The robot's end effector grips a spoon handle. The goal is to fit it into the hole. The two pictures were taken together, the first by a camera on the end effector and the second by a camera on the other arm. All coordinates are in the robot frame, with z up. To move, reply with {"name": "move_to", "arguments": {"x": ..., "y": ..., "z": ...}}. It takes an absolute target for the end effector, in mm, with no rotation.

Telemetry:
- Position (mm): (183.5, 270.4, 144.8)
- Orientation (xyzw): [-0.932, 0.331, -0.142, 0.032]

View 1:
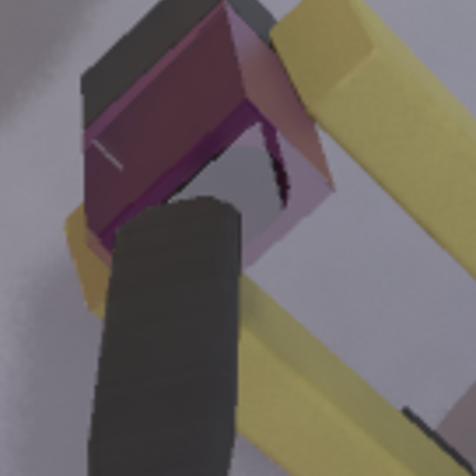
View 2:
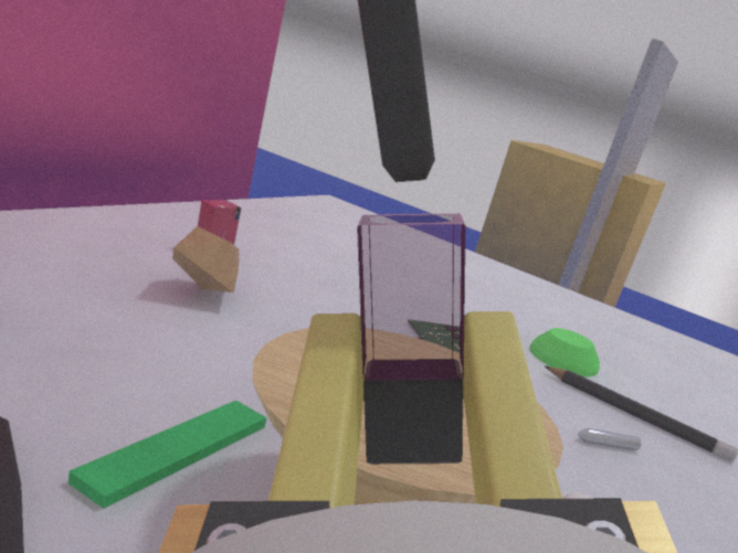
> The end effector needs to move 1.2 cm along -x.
{"name": "move_to", "arguments": {"x": 171.5, "y": 270.4, "z": 144.8}}
